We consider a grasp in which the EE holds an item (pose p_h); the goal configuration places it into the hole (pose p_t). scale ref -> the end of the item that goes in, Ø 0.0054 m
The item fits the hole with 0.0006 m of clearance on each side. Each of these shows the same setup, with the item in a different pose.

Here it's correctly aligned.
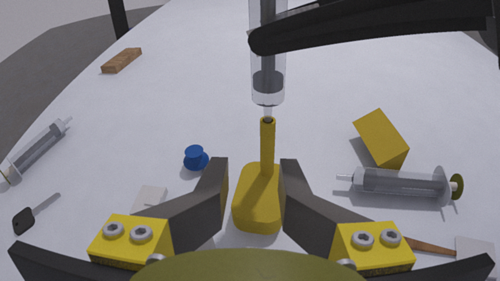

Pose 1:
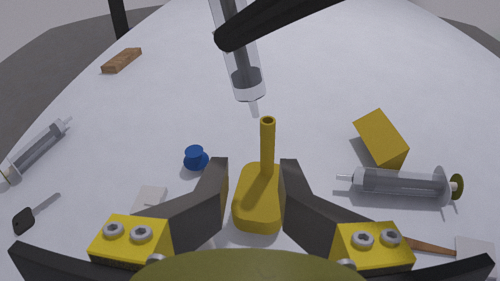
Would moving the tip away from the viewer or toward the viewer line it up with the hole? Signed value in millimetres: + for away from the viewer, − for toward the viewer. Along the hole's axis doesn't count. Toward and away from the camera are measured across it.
-2.6
